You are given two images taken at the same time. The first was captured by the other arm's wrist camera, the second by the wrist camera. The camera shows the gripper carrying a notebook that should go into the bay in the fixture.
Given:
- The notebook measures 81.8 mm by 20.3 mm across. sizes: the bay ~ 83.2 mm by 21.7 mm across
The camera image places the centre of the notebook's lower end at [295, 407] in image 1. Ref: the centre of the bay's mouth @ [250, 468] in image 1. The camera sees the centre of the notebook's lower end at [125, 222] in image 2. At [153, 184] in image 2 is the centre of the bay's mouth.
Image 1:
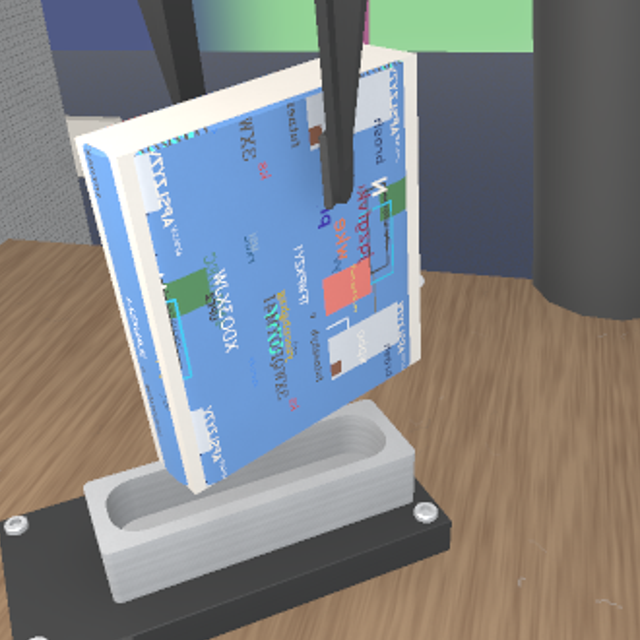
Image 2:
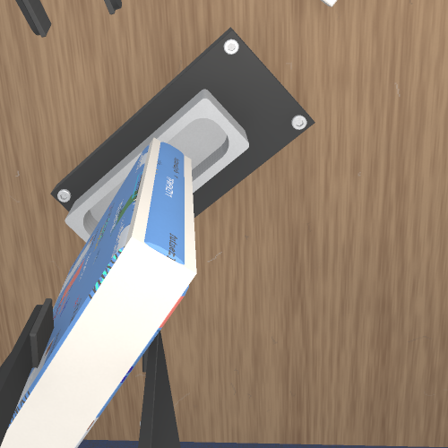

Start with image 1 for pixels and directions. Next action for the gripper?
Swing the notebook's back end 3° right, pivoting on its leading end. Roll it 16° clockwise, as seen from its back end. Move the notebook 14.4 mm left and 5.5 mm towards the camera. Then guide it straight in.
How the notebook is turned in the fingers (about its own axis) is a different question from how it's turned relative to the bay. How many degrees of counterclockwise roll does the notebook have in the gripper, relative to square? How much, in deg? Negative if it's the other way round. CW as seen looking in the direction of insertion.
-31
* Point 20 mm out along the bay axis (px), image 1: [244, 412]
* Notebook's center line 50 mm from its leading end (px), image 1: [275, 249]
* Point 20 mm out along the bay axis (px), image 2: [148, 203]
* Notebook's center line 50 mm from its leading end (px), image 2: [108, 286]
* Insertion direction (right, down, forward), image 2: [0.09, -0.29, 0.95]
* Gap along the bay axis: 16.2 mm
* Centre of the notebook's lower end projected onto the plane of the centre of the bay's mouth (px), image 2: [130, 205]
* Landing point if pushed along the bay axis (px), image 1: [298, 451]
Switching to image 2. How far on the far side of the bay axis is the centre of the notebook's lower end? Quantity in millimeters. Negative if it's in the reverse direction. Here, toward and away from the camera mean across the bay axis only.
13.4
